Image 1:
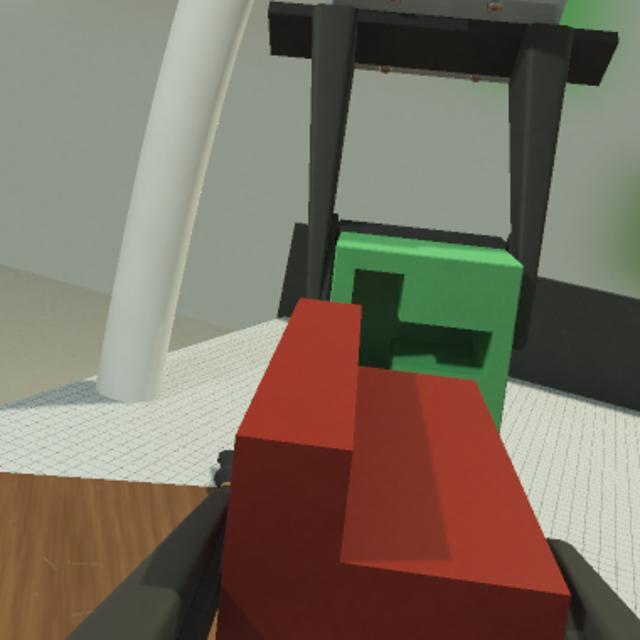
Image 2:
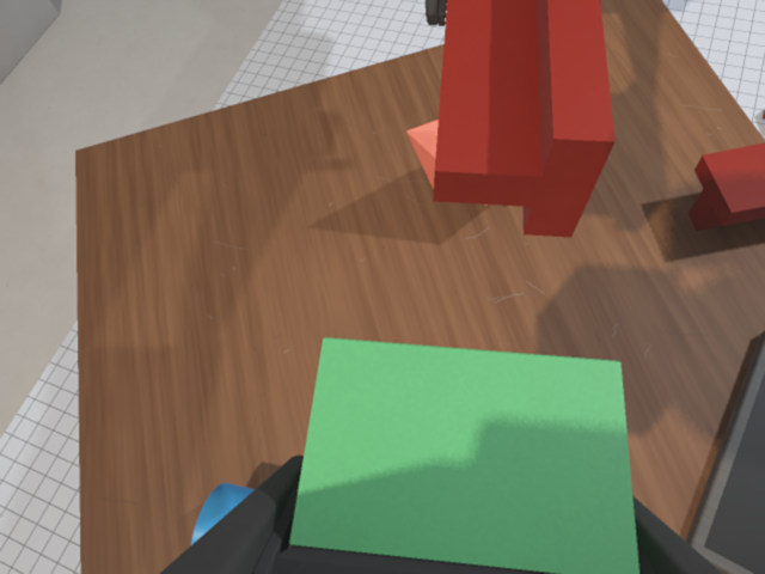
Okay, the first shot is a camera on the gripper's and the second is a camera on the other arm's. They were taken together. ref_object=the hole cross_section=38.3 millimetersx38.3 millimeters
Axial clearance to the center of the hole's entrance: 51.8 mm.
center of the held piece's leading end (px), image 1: (380,397)
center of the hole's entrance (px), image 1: (417,346)
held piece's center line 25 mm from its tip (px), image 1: (381,439)
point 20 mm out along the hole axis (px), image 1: (421,366)
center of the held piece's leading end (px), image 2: (511,191)
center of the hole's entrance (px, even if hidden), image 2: (458,394)
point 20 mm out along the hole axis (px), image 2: (462,307)
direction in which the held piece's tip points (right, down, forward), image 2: [-0.09, 0.89, -0.45]
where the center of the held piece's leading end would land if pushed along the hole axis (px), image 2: (510,396)
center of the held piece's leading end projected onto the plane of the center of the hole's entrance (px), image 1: (379,337)
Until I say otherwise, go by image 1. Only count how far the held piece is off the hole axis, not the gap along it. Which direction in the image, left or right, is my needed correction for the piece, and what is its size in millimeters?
Right, 10.3 mm
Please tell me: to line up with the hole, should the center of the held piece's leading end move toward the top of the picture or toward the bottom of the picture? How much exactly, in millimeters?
2.3 mm down
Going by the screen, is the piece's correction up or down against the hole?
The correction is down on the screen.
